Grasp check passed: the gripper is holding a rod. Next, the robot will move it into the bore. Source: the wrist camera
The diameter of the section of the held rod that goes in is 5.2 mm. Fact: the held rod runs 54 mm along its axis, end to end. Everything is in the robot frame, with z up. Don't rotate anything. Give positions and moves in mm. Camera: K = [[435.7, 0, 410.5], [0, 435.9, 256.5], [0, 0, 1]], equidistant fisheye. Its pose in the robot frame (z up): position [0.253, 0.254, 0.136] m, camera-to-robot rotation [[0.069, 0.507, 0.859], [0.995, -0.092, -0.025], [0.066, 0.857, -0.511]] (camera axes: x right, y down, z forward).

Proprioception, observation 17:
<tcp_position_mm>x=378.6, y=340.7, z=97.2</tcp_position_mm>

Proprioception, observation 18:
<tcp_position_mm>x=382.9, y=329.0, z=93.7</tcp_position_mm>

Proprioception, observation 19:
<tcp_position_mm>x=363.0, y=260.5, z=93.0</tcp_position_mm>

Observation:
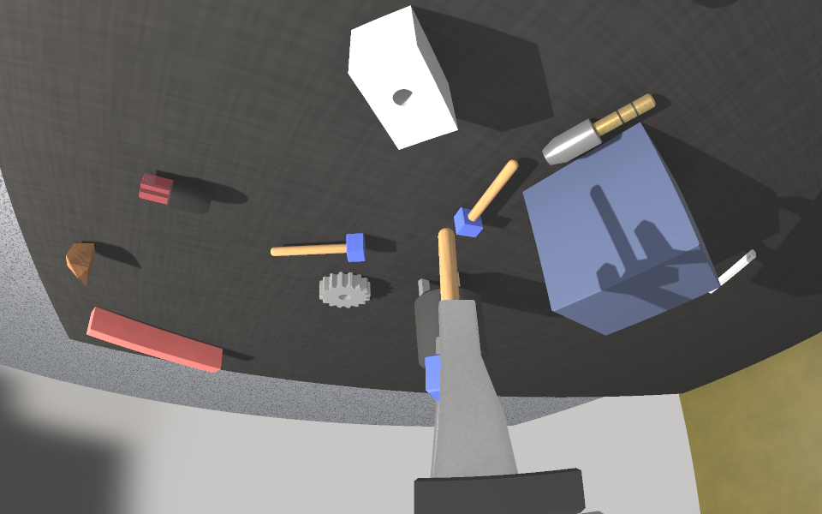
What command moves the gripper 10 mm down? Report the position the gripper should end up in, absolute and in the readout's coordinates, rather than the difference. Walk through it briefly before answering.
Now at x=363.0, y=260.5, z=93.0
Move by x=0.0, y=0.0, z=-10.0
x: 363.0 + 0.0 = 363.0
y: 260.5 + 0.0 = 260.5
z: 93.0 - 10.0 = 83.0
=> x=363.0, y=260.5, z=83.0
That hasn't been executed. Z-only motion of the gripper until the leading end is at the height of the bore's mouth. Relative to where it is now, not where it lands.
x=0.0, y=0.0, z=-32.5
